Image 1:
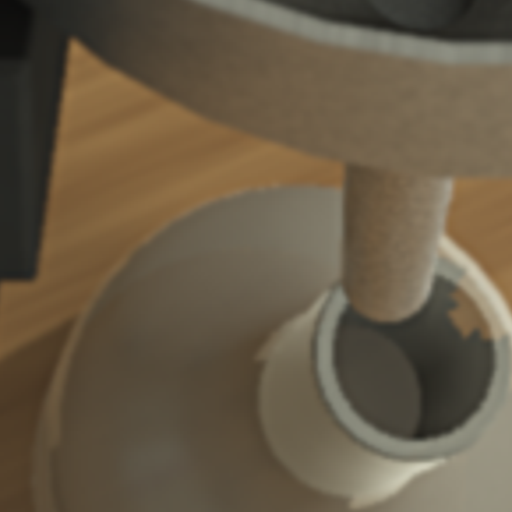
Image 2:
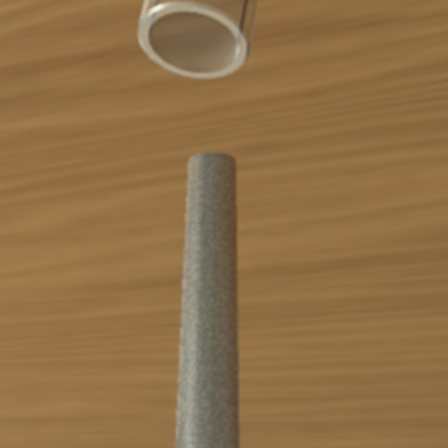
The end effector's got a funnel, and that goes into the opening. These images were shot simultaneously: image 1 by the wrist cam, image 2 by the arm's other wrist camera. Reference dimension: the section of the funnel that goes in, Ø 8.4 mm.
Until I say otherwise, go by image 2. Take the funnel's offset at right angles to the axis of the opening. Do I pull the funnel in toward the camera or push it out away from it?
Pull it in toward the camera, 2 mm.
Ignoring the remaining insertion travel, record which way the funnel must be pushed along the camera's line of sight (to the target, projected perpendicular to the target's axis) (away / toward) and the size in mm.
Toward, 2 mm
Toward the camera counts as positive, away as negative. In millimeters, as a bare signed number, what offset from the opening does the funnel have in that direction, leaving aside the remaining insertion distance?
-2
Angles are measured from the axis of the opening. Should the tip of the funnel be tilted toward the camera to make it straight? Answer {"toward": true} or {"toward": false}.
{"toward": false}
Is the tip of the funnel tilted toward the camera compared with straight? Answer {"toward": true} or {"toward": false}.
{"toward": true}
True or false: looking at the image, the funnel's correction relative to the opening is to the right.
False
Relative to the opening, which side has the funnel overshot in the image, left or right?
Right
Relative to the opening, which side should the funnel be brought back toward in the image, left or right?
Left
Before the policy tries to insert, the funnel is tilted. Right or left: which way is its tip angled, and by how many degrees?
Left, 9 degrees
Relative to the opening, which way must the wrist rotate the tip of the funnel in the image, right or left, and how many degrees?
Right, 9 degrees
